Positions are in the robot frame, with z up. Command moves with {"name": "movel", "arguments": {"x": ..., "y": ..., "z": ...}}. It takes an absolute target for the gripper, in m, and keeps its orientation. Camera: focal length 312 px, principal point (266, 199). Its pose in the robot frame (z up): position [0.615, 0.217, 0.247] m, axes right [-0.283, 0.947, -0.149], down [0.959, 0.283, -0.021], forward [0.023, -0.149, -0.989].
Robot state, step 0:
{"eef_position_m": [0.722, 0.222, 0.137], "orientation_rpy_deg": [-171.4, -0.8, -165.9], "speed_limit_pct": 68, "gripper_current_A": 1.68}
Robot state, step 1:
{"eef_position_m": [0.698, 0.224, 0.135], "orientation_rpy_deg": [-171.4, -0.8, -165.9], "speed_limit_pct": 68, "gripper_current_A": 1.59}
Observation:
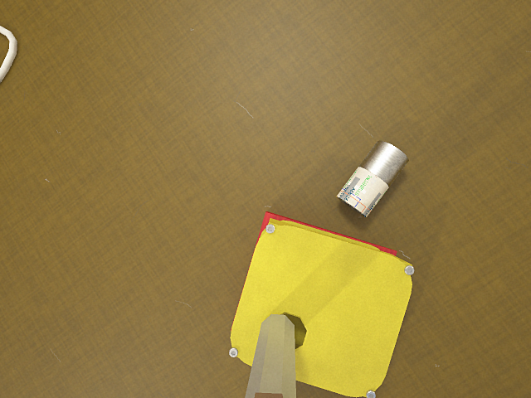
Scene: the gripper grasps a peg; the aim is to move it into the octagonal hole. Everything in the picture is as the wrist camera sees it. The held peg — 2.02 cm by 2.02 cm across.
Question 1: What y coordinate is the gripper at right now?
0.224

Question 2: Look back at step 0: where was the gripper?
[0.722, 0.222, 0.137]

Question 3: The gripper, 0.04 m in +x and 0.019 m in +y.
{"name": "movel", "arguments": {"x": 0.738, "y": 0.243, "z": 0.135}}

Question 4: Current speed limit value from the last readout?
68%
